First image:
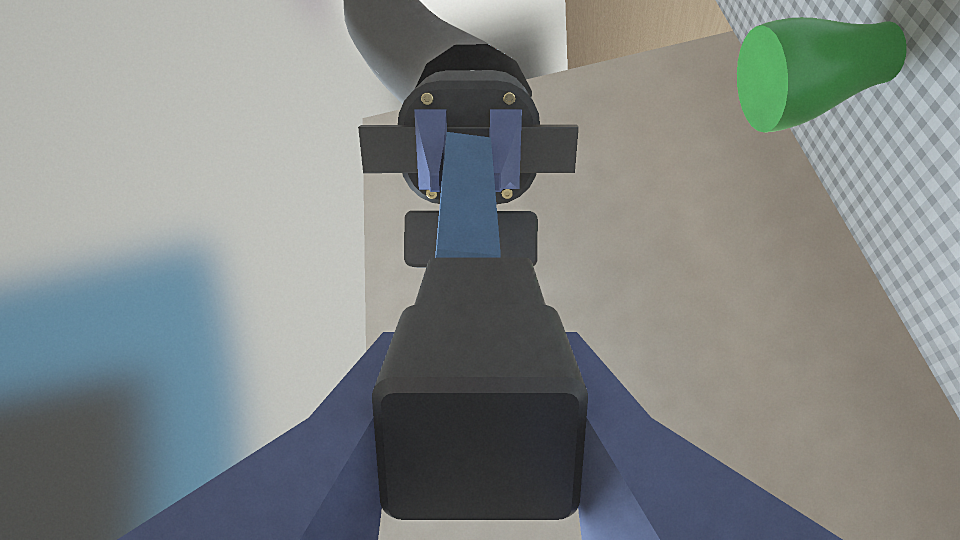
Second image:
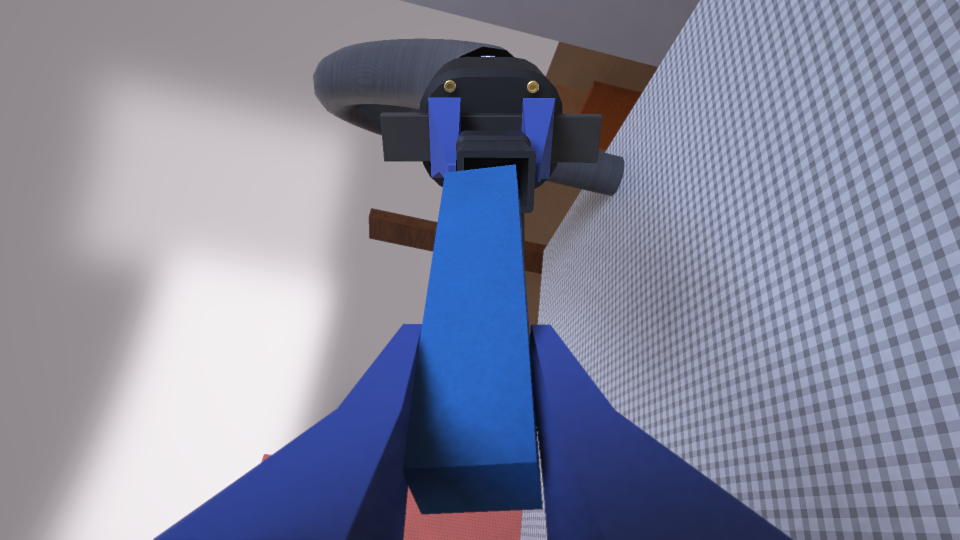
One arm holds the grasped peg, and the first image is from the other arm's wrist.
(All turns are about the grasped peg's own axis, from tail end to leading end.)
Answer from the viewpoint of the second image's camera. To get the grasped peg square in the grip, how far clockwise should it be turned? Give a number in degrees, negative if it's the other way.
8
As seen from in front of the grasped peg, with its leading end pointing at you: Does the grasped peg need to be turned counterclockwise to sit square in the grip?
Yes
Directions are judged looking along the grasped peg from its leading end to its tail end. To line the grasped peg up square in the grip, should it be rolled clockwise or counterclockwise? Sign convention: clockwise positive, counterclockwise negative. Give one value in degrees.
-8
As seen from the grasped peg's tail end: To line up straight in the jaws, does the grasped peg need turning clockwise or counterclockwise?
Clockwise
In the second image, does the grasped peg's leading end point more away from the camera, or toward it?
Away
